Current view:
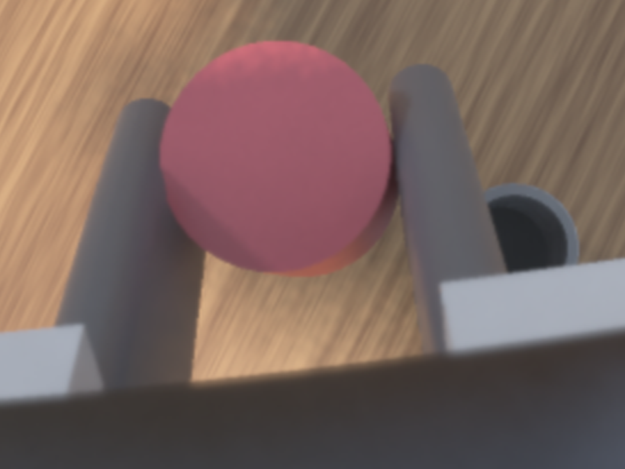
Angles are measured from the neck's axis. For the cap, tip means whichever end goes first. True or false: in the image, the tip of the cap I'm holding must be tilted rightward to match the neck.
False

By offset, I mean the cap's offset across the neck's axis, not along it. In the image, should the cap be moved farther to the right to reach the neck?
Yes

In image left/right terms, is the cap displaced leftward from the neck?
Yes

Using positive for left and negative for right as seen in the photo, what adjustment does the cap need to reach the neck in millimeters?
-26.0 mm

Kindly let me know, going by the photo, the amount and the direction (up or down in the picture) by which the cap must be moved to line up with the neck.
Down, 7.3 mm

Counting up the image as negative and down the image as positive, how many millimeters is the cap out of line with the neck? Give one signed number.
-7.3 mm
